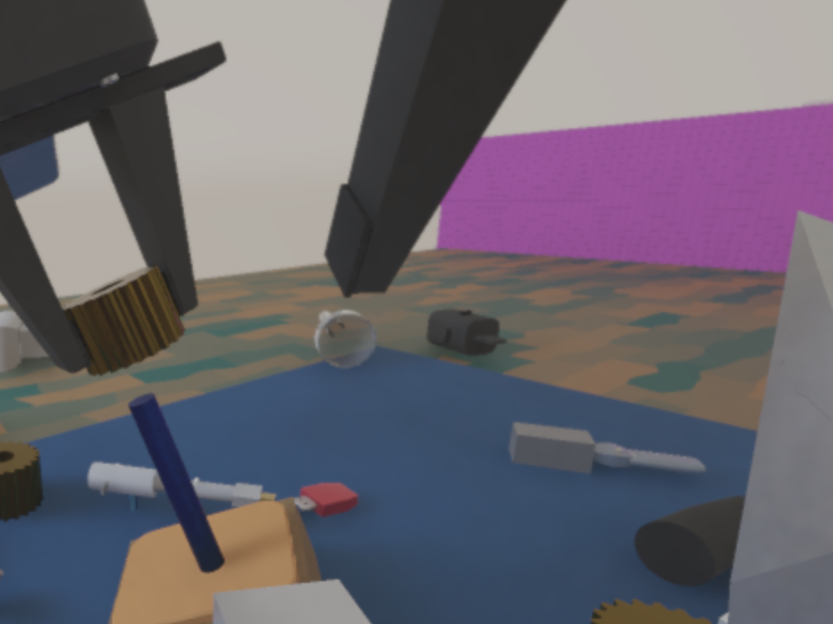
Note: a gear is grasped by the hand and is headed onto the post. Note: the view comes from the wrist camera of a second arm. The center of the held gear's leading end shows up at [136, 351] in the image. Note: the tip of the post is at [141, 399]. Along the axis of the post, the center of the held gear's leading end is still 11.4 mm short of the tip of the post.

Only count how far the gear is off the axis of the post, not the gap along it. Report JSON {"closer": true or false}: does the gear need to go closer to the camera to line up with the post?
{"closer": true}
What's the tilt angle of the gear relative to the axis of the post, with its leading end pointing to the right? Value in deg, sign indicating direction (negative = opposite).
+1.5
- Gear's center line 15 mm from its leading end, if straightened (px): [117, 305]
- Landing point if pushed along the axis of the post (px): [151, 385]
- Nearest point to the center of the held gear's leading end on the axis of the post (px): [125, 364]
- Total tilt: 1.5°
